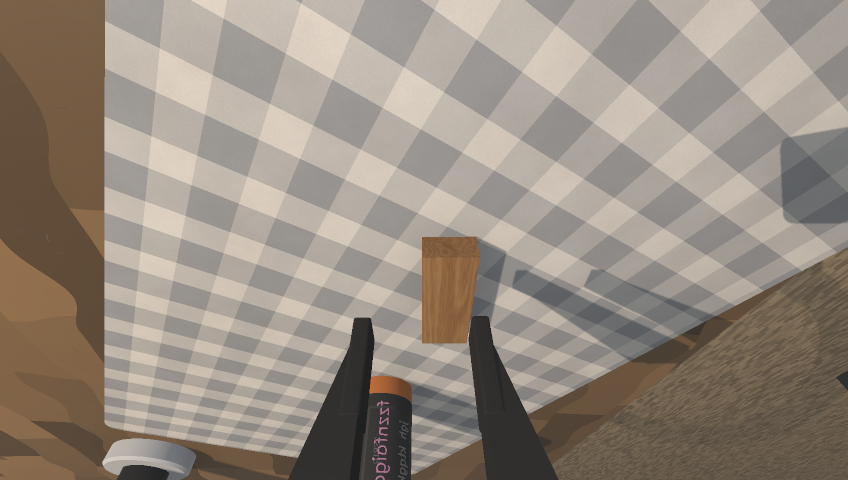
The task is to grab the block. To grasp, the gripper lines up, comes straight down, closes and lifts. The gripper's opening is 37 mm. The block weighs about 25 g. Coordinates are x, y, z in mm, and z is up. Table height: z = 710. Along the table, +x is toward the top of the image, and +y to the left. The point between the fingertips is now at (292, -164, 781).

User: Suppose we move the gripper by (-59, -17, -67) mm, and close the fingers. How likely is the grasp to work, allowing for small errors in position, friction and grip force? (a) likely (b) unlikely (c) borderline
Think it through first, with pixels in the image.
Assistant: Open fingertips: (418, 291) and (476, 290)
Their height above the table: 4 mm
Way in: clear.
The fingers overlap it by 12 mm from their tips.
Width at the pads: 30 mm
Once gripped, the pads press on it head-on.
Weight: about 25 g
Center of mass: (446, 295), 1 mm horizontally from the middle of where it's gripped
The pads can hold that.
Answer: a

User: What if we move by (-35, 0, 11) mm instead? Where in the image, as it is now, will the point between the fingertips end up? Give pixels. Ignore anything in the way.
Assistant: (422, 396)

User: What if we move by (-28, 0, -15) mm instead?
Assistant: (421, 336)

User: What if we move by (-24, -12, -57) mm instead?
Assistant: (443, 263)

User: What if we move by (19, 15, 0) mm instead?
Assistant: (376, 298)

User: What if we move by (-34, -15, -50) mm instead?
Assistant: (449, 286)

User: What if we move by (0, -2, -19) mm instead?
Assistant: (426, 289)

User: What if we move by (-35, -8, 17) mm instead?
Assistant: (441, 412)
